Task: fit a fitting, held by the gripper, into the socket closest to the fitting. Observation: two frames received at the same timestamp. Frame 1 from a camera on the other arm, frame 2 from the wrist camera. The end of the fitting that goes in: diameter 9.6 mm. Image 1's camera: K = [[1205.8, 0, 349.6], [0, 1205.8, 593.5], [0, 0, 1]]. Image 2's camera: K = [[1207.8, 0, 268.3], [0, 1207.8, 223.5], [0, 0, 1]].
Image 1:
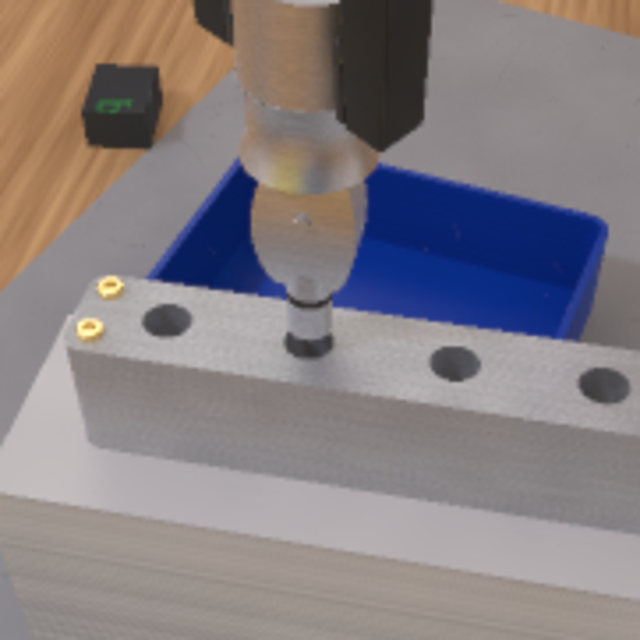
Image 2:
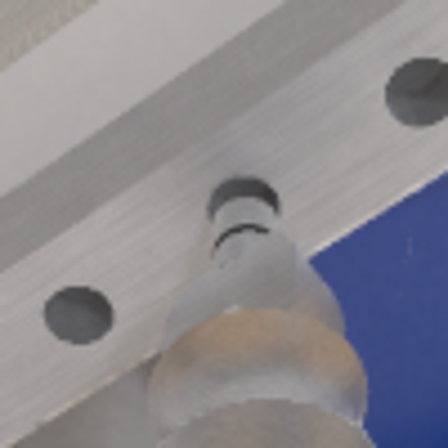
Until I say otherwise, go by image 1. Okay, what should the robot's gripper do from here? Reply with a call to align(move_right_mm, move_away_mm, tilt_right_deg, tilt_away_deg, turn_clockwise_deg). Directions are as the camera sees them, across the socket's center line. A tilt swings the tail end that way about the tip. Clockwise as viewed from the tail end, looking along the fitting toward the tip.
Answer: align(-0.2, -0.2, -1, 1, 0)
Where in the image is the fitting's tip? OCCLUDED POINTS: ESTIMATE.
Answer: [309, 325]
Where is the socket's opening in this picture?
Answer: [309, 341]
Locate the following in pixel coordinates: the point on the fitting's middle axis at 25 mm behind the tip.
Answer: [309, 226]
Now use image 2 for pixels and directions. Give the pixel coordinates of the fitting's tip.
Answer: [245, 224]
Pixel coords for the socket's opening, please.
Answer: [243, 208]
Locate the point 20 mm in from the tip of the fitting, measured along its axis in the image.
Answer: [250, 299]
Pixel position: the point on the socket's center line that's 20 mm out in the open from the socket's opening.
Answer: [251, 280]
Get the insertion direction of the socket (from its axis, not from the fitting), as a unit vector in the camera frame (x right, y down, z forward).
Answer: [-0.07, -0.49, 0.87]
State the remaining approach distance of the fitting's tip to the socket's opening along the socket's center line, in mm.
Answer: 4.4 mm
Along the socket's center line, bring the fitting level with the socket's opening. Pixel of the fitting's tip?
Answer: [243, 210]
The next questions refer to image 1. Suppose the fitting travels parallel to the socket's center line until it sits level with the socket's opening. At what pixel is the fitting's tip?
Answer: [310, 341]
